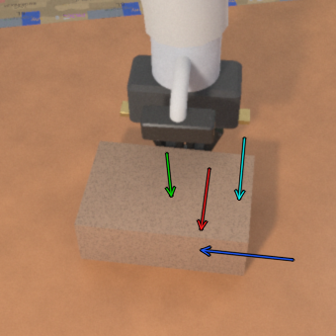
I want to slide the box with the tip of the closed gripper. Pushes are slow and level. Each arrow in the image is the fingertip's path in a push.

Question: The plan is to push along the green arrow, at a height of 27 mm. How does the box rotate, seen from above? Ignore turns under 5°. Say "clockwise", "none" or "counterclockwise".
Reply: none
